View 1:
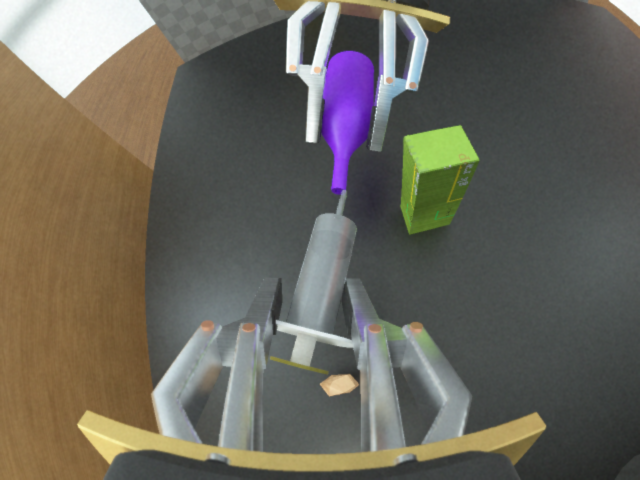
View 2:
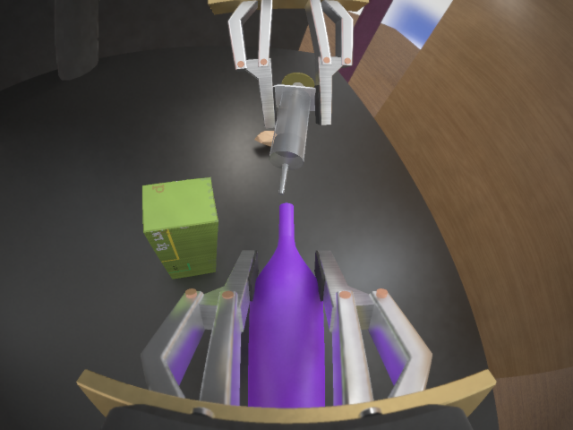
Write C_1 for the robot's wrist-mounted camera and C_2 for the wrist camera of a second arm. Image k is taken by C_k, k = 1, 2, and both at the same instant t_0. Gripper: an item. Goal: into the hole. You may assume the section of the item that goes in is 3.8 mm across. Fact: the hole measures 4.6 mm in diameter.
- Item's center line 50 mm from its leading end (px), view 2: (291, 128)
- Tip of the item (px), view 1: (344, 191)
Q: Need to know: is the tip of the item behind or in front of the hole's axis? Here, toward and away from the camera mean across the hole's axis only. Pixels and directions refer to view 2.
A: In front
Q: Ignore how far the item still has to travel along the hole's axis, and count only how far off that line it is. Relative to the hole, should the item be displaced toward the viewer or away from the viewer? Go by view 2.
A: Away from the viewer
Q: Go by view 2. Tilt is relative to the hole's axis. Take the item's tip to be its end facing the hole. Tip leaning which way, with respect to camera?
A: Away from the camera.
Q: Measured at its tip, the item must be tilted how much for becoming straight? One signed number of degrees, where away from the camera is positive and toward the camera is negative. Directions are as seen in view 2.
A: -9°
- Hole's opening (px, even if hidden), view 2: (286, 206)
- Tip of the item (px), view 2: (281, 194)
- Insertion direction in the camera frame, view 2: [0.00, 0.88, -0.48]
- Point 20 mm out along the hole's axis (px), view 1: (335, 222)
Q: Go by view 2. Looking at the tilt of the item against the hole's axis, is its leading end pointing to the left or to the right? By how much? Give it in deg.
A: Left, 7 degrees
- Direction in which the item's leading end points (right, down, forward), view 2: [-0.13, 0.93, -0.33]
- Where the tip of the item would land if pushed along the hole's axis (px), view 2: (281, 199)
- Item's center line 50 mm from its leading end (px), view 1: (324, 272)
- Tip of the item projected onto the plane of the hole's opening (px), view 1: (345, 185)
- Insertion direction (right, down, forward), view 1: [0.12, -0.95, 0.30]
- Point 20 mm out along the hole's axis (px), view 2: (286, 180)
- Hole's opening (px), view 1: (338, 191)
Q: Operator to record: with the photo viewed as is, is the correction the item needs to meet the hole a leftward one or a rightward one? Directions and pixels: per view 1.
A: Leftward
